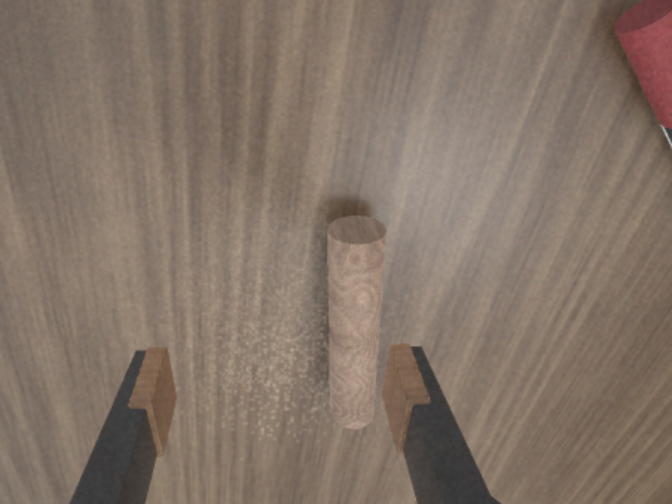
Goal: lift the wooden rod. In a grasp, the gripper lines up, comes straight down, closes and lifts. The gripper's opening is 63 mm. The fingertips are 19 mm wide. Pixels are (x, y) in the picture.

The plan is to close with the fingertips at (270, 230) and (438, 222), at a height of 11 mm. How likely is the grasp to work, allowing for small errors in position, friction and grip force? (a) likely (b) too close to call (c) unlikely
a
